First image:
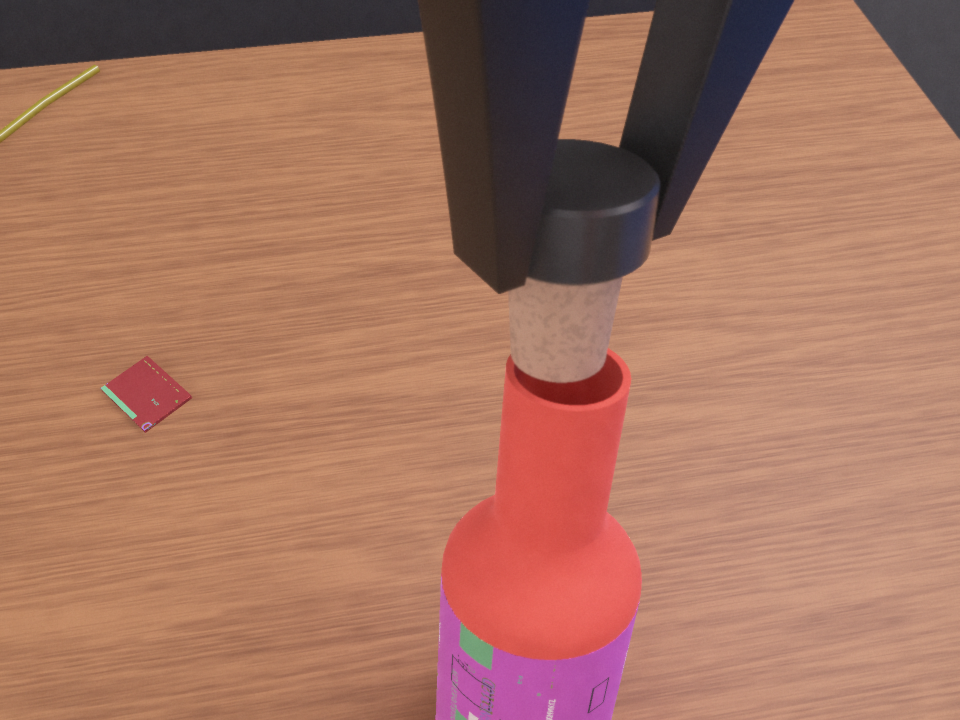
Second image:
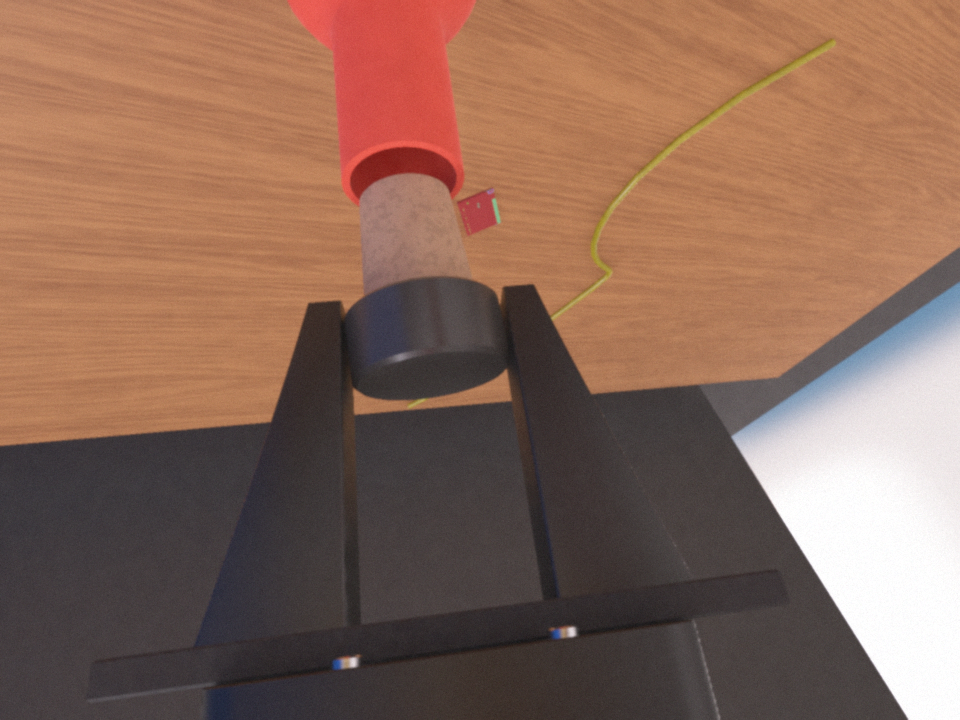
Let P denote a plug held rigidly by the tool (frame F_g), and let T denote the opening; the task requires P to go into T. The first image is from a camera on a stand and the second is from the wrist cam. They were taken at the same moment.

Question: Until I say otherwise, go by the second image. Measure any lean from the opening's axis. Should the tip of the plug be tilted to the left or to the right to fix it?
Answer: The tip should be tilted to the right.
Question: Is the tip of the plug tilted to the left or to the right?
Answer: The tip is tilted to the left.
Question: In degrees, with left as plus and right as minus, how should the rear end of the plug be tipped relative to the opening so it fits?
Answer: +2.6°
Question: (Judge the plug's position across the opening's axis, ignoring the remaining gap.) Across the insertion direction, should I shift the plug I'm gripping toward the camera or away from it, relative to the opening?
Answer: I should shift it toward the camera.
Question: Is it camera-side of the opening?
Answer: No.
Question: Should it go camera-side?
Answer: Yes.
